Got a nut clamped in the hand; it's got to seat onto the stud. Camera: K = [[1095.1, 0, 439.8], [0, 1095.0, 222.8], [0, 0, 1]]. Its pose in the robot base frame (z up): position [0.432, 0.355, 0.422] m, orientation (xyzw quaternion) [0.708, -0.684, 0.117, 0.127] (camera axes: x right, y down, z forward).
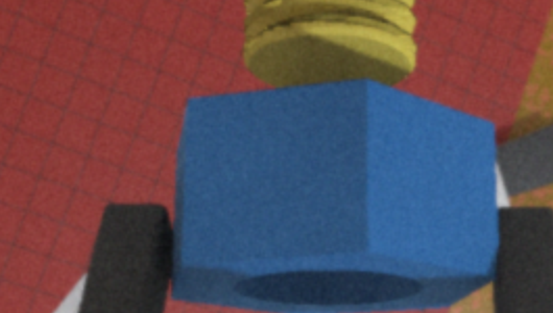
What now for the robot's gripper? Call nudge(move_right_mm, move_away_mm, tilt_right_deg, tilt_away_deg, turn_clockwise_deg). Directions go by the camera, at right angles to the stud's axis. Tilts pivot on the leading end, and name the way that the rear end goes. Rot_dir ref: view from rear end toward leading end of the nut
nudge(0.0, 0.0, 0, 0, 0)
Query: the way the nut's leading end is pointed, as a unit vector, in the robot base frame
[0.97, -0.03, -0.26]
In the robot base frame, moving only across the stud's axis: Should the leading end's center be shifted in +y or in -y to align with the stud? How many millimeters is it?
0 mm
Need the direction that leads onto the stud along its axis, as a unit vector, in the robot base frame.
[0.97, -0.03, -0.26]
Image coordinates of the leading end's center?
(330, 137)
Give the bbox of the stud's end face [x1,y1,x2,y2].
[248, 34, 410, 95]
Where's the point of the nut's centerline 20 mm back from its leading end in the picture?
(329, 285)
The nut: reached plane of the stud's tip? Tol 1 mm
no
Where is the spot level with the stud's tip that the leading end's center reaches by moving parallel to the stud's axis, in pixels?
(330, 67)
